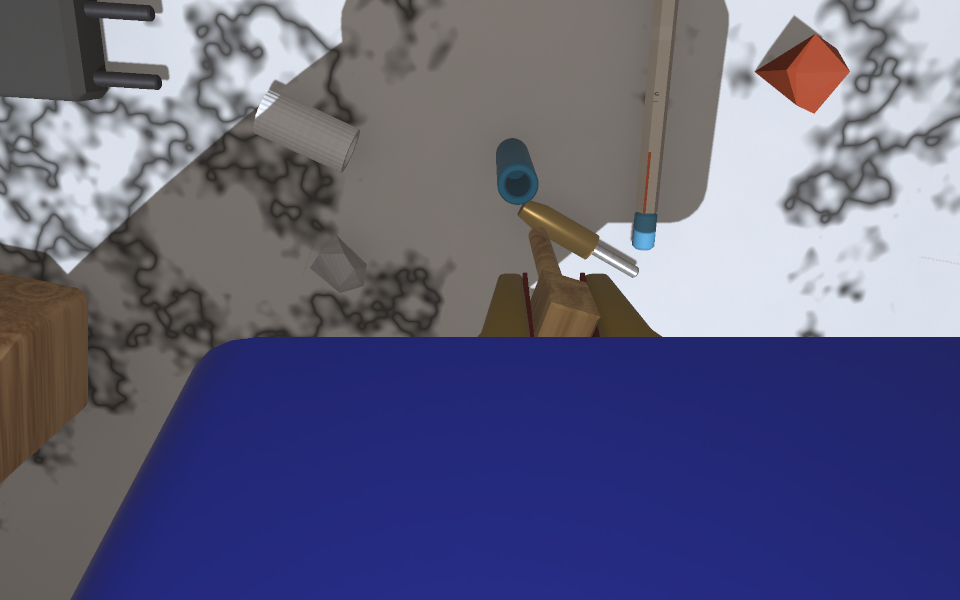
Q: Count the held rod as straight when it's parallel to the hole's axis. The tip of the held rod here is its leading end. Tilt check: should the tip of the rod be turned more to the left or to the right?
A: right
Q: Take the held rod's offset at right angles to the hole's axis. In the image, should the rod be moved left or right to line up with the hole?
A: Left
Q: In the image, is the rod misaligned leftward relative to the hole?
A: No
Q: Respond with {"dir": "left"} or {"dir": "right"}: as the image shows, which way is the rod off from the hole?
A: {"dir": "right"}
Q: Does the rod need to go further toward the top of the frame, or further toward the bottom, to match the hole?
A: Further toward the top
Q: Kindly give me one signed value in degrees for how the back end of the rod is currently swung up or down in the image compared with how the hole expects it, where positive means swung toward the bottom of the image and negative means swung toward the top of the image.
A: +2.8°
